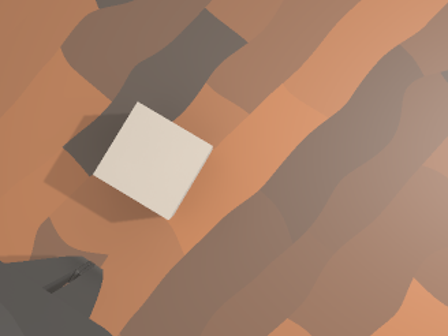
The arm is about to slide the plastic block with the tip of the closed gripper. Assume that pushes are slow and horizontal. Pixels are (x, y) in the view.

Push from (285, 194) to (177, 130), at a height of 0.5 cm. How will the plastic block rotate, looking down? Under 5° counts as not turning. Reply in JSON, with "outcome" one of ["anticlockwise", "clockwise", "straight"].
{"outcome": "anticlockwise"}
